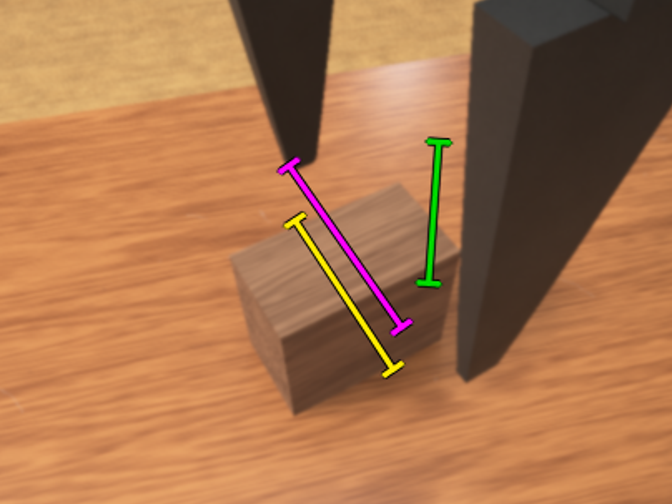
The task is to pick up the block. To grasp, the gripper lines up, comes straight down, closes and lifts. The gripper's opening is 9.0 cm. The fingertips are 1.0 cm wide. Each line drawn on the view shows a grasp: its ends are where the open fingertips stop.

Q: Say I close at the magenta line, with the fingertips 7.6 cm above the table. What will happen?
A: The fingers miss it, and close on air.
